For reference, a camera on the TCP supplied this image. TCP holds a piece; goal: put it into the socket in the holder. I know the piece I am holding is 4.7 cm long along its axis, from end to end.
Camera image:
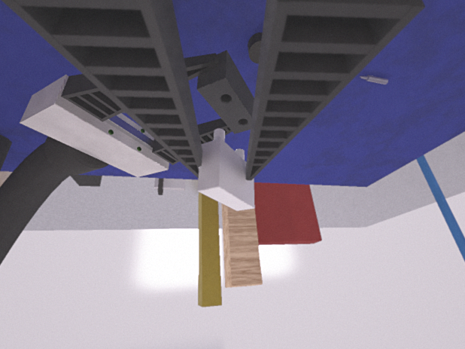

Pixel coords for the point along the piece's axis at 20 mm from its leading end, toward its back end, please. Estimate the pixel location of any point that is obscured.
(229, 165)

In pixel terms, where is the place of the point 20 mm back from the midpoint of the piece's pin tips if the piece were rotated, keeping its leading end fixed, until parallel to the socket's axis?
(229, 165)

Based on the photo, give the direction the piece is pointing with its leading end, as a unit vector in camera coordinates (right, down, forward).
[0.00, -0.93, 0.38]

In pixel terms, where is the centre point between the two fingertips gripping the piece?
(225, 175)

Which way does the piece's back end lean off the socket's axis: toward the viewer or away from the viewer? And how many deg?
0°

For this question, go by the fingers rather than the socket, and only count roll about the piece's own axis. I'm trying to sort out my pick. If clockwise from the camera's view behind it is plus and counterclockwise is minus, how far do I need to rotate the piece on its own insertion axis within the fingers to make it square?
30°

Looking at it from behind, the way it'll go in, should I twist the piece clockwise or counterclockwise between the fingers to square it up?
clockwise

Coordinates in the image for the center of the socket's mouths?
(235, 111)

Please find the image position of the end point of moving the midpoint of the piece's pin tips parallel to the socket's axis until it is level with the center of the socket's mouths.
(231, 112)
